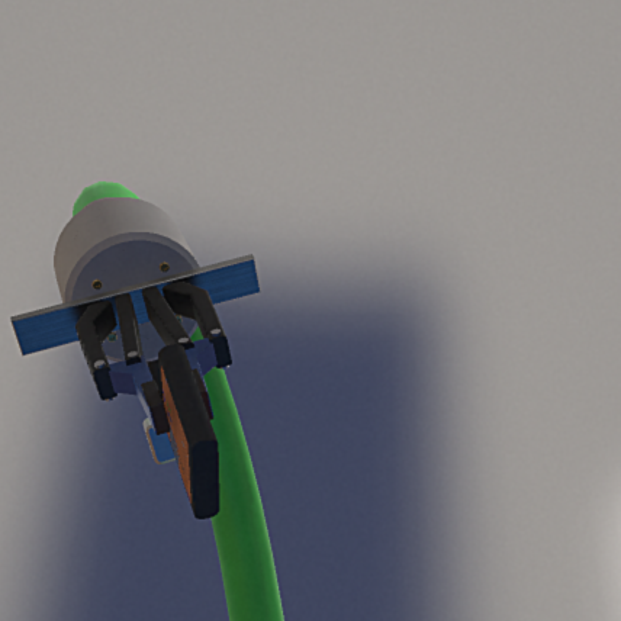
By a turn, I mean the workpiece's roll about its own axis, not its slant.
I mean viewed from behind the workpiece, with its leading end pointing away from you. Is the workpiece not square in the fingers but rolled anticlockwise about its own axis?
yes

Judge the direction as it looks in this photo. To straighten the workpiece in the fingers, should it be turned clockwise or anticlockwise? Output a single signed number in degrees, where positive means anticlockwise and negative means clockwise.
6

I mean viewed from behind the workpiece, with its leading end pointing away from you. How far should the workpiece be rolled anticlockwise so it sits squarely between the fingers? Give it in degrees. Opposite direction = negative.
-6

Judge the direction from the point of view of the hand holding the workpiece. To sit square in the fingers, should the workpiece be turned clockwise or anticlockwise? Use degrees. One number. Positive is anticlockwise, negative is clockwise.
-6
